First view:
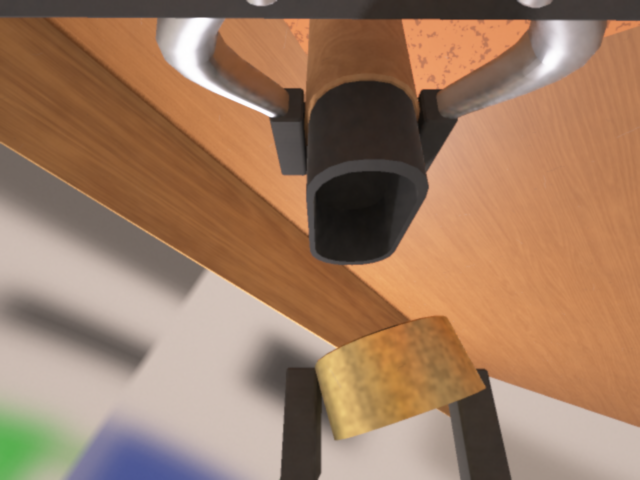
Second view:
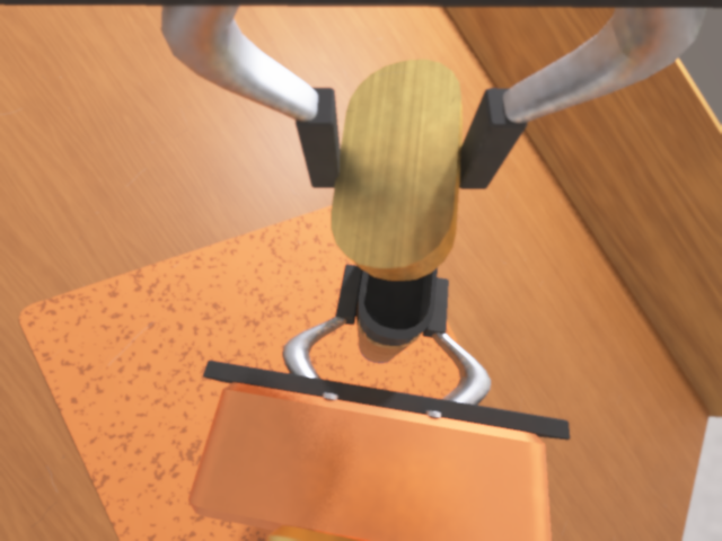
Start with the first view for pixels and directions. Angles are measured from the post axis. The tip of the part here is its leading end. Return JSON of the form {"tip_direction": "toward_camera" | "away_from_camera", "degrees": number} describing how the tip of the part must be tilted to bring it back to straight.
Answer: {"tip_direction": "toward_camera", "degrees": 4}
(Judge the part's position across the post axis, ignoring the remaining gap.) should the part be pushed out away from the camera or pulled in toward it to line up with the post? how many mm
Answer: pulled in toward the camera, 13.0 mm
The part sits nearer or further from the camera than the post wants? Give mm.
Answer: Further, 13.0 mm.
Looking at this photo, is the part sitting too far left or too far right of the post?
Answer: It's sitting too far right.
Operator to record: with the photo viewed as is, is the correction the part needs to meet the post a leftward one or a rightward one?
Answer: Leftward
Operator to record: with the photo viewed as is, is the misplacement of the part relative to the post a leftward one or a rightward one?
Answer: Rightward
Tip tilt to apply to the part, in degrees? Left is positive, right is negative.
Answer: -18°
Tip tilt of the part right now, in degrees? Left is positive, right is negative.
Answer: +18°
